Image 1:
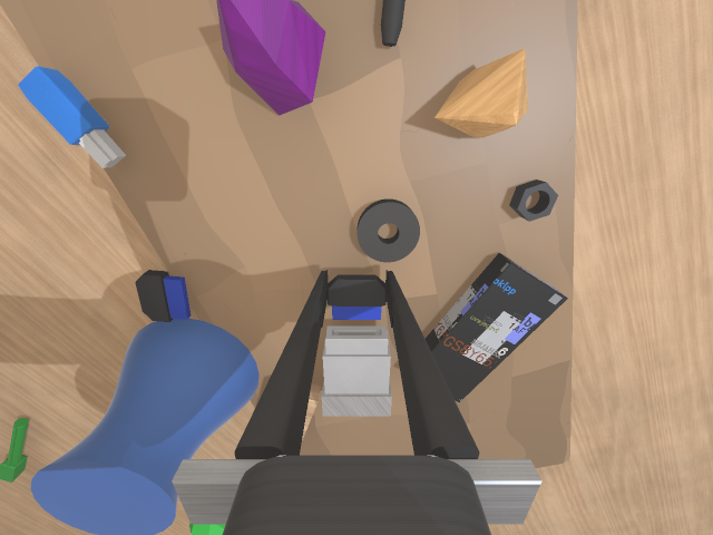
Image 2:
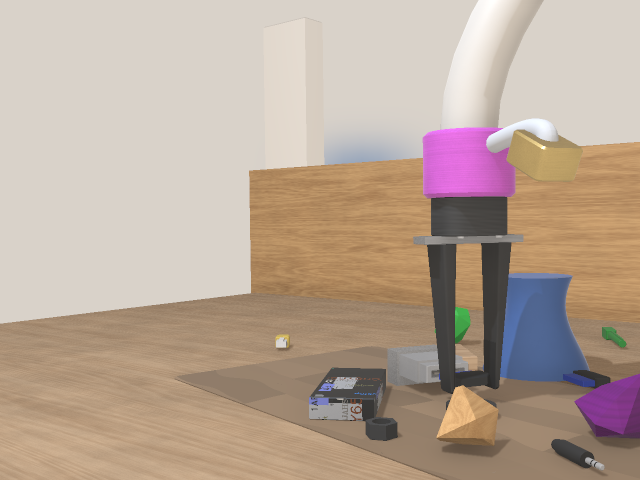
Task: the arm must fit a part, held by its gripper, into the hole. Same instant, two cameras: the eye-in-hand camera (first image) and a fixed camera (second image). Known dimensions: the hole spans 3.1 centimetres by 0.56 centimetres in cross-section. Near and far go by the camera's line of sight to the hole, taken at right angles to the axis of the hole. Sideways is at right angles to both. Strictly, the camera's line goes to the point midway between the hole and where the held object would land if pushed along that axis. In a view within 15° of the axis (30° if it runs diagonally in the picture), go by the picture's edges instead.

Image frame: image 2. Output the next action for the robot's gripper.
It's lined up and straight, so push it straight in.
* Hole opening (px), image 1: (356, 332)
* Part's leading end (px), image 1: (356, 317)
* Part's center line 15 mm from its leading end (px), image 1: (356, 297)
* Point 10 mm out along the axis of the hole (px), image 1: (356, 319)
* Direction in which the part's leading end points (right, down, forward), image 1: [-0.01, 0.91, 0.42]
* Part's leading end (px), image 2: (455, 374)
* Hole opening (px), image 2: (447, 372)
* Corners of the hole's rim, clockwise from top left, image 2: (431, 370), (464, 367), (464, 374), (431, 377)
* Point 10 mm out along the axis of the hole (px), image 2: (454, 374)
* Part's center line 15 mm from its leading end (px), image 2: (465, 378)
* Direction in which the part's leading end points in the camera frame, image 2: [-0.35, -0.03, 0.94]
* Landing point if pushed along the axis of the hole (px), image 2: (448, 372)
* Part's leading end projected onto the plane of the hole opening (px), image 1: (356, 332)
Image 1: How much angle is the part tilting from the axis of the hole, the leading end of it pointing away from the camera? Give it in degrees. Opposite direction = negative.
-0.2
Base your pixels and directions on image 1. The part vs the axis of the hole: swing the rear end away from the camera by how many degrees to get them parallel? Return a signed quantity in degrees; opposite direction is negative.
-0.2
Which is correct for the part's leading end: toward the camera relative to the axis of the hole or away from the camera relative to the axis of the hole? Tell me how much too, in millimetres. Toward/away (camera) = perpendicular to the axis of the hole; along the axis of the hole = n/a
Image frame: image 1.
0 mm
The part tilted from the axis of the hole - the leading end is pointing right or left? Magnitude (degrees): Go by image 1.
0.4 degrees left
